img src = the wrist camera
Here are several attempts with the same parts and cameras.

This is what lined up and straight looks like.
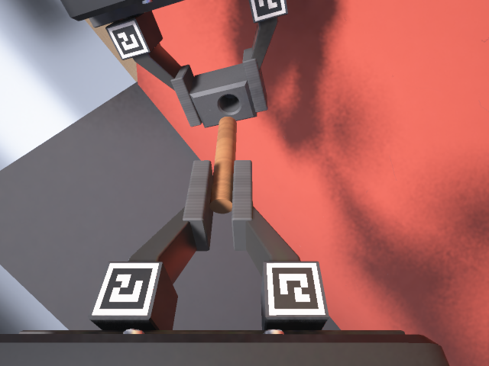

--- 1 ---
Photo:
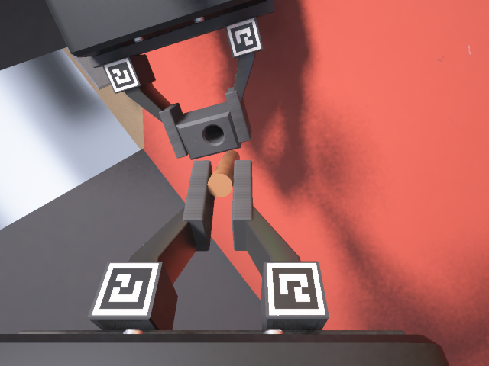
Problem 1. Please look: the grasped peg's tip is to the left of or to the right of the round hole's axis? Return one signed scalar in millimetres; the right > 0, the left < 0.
13.3
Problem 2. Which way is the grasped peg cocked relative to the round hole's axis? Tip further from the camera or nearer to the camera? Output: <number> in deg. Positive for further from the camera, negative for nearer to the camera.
16
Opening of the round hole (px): x=213, y=135
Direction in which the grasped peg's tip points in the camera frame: [0.03, -0.25, 0.97]

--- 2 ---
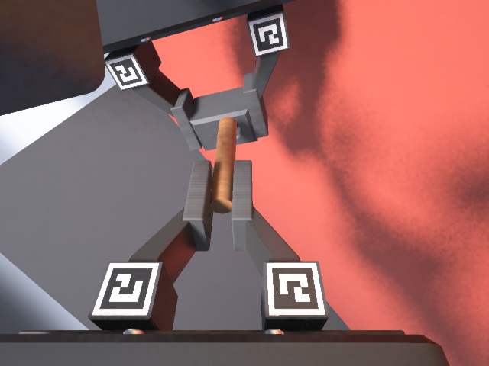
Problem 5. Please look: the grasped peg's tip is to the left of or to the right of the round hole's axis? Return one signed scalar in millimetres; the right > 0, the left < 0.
-1.4
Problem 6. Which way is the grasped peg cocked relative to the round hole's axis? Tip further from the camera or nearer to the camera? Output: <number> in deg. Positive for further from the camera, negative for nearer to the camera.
4
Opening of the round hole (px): x=230, y=131
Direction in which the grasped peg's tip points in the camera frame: [0.00, -0.72, 0.69]

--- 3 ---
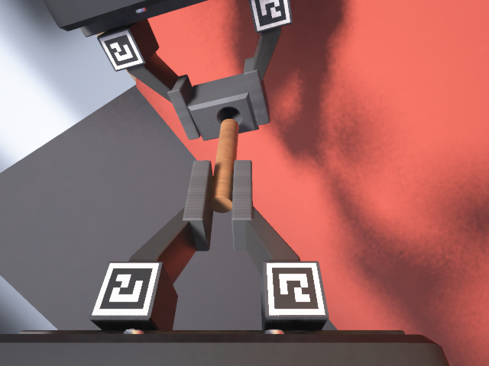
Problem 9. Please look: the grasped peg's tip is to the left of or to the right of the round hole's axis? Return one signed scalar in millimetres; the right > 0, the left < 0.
0.4
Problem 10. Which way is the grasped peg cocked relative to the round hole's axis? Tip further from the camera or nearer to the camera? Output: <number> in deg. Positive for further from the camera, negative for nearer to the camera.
2
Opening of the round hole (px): x=229, y=117
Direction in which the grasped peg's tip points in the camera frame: [0.02, -0.69, 0.72]

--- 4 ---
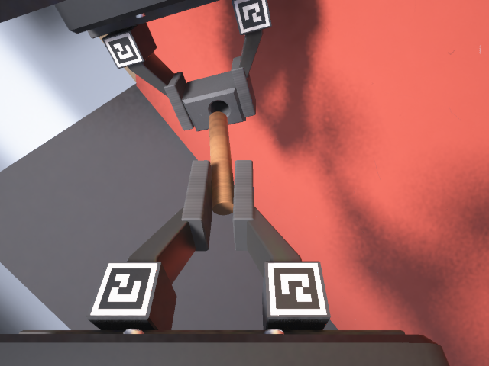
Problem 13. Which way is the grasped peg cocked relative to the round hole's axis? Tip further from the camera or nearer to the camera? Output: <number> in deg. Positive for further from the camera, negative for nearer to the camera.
-4
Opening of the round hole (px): x=219, y=110
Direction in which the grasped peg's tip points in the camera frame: [-0.11, -0.78, 0.62]

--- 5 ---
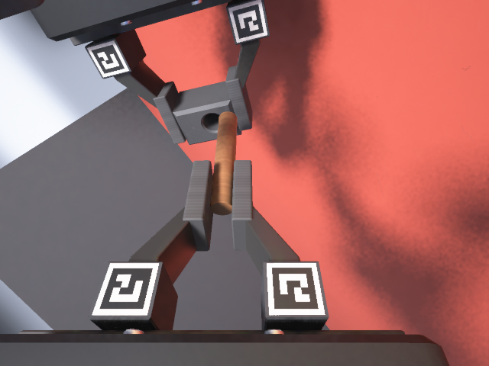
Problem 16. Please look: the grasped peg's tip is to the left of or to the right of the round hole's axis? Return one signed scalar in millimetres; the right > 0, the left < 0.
8.0
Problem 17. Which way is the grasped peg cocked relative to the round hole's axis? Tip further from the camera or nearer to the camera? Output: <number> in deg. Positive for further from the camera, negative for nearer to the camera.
-5
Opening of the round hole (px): x=213, y=123
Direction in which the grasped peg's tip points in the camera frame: [0.01, -0.78, 0.62]

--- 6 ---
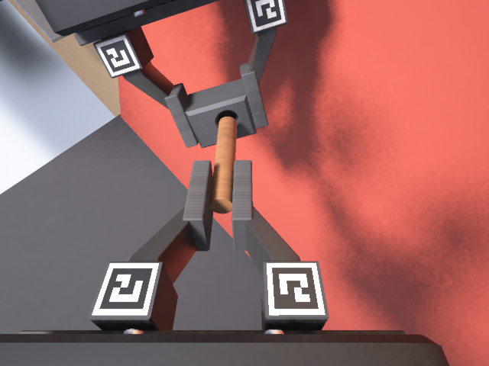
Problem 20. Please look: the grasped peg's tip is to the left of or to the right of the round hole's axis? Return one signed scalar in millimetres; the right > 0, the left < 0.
-0.2
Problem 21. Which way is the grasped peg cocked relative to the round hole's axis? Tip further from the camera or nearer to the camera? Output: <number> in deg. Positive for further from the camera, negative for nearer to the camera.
-6
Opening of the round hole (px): x=228, y=121
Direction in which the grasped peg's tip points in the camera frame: [0.00, -0.72, 0.69]

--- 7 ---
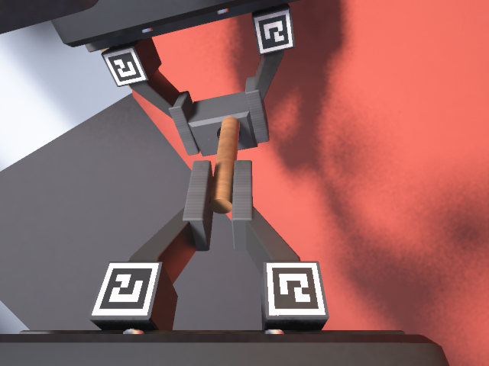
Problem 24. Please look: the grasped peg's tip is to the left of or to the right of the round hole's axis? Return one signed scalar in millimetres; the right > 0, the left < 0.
0.2
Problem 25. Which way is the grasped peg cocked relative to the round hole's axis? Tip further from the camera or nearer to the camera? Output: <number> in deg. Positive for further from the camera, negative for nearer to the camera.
-2
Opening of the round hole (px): x=229, y=134
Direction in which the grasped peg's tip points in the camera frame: [0.04, -0.72, 0.69]
